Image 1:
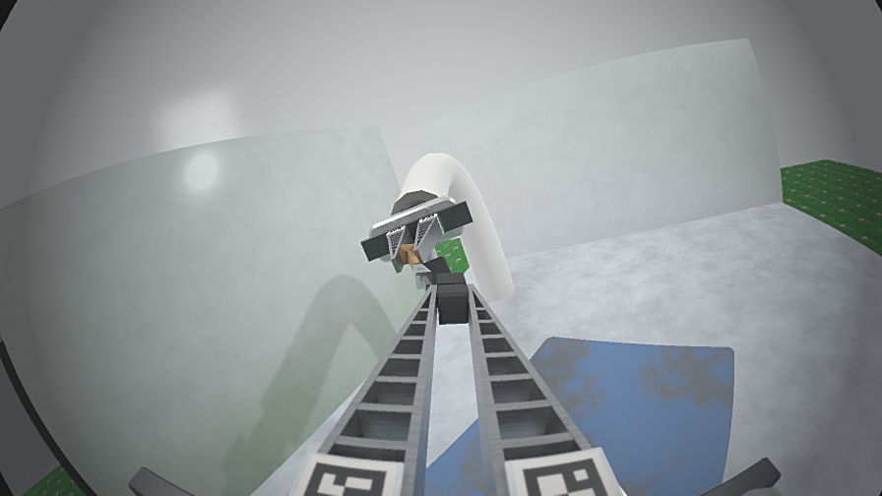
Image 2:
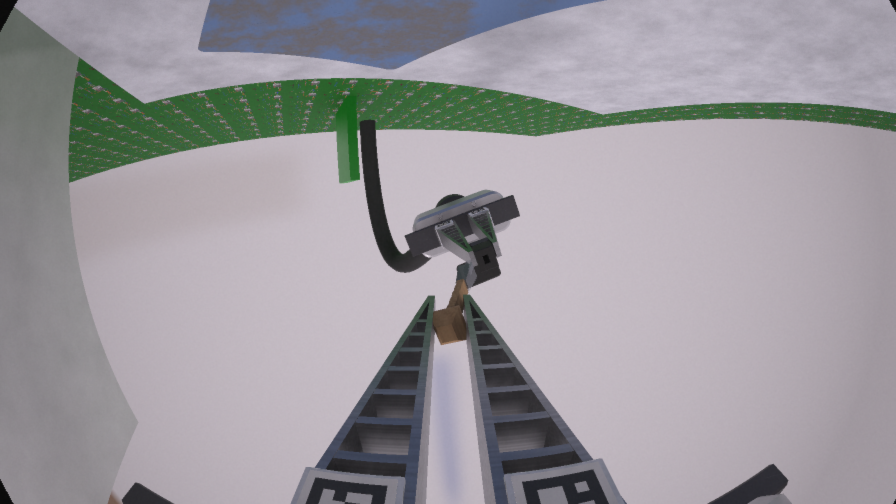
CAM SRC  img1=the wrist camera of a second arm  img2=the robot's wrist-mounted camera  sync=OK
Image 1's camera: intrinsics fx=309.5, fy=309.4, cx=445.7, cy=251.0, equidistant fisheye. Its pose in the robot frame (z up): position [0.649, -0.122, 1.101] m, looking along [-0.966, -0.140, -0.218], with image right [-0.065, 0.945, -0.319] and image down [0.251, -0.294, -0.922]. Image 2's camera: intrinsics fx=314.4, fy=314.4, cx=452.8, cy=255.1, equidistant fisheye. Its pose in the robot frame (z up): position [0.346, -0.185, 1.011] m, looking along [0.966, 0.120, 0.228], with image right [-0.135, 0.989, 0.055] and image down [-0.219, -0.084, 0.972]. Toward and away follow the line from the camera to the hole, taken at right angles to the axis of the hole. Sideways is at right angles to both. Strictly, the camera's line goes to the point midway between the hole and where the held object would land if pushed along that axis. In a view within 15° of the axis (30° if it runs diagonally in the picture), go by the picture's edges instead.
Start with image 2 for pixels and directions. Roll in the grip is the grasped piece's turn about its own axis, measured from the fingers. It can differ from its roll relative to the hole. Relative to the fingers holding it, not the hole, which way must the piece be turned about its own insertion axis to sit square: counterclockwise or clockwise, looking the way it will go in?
Clockwise

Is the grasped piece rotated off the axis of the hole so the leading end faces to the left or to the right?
right

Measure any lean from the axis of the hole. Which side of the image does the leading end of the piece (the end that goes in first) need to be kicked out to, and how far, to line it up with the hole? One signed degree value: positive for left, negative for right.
11°
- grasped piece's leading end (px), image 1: (428, 288)
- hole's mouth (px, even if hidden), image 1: (450, 286)
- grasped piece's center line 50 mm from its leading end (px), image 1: (413, 261)
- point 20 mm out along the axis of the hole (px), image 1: (447, 272)
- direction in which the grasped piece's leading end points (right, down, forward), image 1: [0.24, 0.23, -0.94]
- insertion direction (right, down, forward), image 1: [0.05, 0.25, -0.97]
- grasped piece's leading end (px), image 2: (470, 263)
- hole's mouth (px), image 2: (486, 259)
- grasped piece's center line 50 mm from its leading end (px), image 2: (457, 303)
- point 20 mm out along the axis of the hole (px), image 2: (491, 269)
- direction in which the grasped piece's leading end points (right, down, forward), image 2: [0.16, -0.31, 0.94]
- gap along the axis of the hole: 3.6 mm
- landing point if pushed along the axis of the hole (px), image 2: (469, 262)
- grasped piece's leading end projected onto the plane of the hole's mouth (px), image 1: (428, 291)

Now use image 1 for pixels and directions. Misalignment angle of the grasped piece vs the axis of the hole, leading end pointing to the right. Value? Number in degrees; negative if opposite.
11

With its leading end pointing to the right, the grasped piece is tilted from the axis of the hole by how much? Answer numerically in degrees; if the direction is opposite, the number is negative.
11
